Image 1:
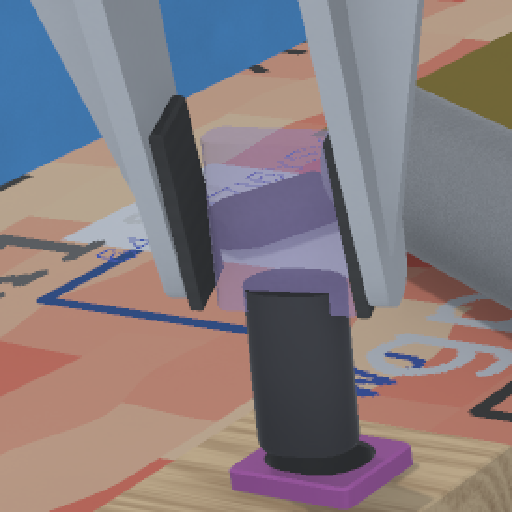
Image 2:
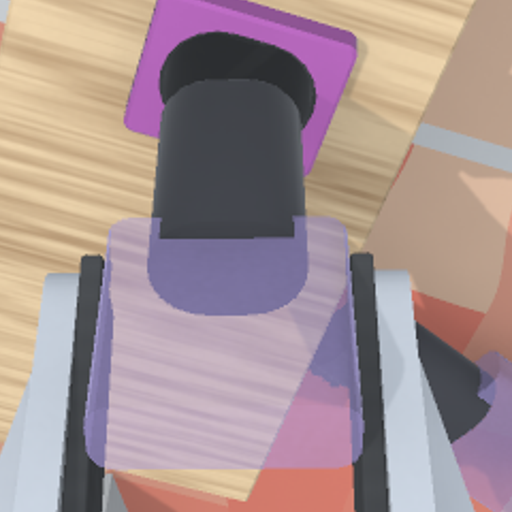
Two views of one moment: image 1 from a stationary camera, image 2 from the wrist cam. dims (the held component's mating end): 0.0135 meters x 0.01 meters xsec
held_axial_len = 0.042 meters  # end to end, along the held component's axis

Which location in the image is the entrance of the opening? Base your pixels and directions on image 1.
(319, 455)
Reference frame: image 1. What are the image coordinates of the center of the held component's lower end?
(309, 442)
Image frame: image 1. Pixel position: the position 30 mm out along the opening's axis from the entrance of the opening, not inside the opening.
(290, 242)
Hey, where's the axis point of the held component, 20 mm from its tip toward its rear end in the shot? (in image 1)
(296, 301)
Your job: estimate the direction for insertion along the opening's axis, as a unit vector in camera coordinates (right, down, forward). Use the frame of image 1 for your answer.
[0.07, 0.92, 0.40]
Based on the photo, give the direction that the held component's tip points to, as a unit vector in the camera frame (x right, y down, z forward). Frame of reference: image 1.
[0.02, 0.91, 0.40]
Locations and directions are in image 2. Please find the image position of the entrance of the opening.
(237, 91)
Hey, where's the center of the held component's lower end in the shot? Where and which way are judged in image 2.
(230, 122)
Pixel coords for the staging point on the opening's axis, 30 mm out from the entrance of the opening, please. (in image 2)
(217, 288)
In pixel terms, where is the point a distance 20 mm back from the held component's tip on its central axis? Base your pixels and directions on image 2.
(228, 250)
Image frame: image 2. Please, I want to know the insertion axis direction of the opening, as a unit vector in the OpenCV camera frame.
[0.05, -0.65, 0.76]
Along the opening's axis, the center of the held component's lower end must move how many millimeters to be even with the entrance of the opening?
3 mm
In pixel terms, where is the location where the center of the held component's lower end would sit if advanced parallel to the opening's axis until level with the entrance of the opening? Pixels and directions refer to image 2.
(232, 107)
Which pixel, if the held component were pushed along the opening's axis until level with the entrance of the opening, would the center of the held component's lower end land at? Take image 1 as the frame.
(311, 460)
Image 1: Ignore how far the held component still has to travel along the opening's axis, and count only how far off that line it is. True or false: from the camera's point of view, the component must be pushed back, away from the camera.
True
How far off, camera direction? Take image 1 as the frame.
2 mm too close to the camera.
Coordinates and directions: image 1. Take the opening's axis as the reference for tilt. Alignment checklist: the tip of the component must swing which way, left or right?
right
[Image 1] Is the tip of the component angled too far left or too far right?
Too far left
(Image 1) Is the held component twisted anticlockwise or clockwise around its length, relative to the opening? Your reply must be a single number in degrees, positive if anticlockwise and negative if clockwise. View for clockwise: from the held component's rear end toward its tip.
18
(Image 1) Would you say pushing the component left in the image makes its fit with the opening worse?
Yes
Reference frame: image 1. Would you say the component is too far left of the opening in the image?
Yes
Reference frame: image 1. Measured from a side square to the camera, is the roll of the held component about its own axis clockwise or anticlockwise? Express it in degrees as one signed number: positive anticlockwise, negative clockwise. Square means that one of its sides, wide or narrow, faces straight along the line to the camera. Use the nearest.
-20
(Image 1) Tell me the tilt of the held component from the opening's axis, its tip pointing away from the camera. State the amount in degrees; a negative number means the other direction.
1
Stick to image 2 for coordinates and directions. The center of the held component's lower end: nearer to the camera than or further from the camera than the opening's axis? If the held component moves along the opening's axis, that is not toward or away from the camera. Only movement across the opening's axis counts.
further
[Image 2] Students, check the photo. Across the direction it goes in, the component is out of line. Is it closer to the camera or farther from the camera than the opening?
Farther
